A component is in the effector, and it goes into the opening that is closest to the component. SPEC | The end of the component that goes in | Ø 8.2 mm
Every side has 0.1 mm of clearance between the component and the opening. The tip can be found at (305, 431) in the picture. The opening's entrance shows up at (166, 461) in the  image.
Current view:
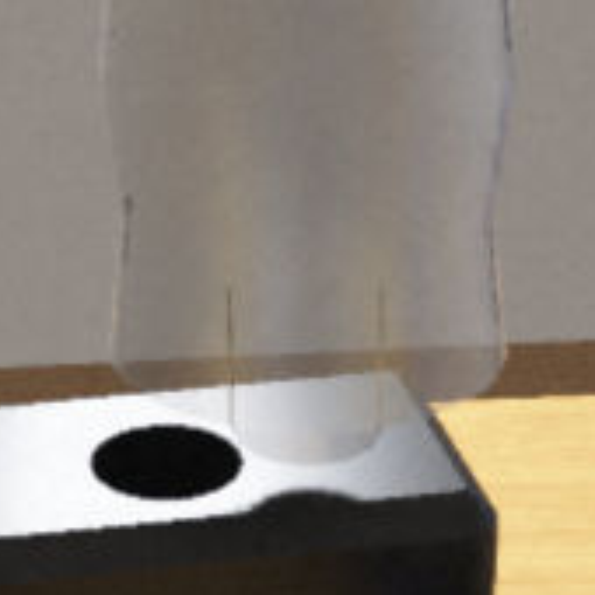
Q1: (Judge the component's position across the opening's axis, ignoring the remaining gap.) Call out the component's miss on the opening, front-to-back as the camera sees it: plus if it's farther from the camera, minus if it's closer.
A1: -2.0 mm
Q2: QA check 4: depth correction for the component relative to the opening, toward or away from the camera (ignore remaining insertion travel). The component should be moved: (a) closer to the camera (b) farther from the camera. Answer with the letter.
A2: b
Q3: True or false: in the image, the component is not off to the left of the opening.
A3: True
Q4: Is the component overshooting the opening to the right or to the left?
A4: right
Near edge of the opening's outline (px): (164, 500)
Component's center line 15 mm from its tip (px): (304, 174)
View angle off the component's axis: 62°
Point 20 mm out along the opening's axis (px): (158, 133)
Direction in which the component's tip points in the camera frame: [0.07, 0.92, 0.38]
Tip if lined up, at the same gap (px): (164, 413)
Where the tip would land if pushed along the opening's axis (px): (304, 480)
